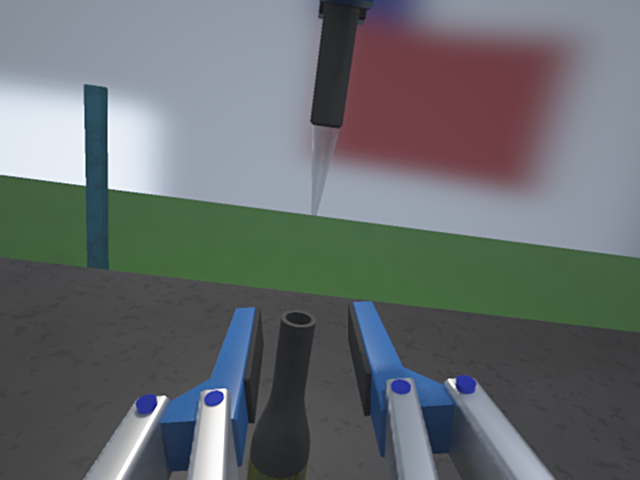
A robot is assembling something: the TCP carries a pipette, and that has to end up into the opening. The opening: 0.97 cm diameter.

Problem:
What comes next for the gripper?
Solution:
It's lined up and straight, so push it straight in.
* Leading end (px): [313, 215]
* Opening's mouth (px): [298, 318]
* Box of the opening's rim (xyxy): [285, 312, 311, 324]
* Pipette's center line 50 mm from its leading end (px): [335, 56]
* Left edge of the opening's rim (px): [285, 316]
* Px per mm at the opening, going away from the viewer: 1.3
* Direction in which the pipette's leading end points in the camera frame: [-0.13, 0.95, 0.28]
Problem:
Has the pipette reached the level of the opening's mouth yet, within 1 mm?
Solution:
No
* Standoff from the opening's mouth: 38.6 mm
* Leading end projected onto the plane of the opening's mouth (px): [299, 318]
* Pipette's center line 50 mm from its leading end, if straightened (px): [336, 56]
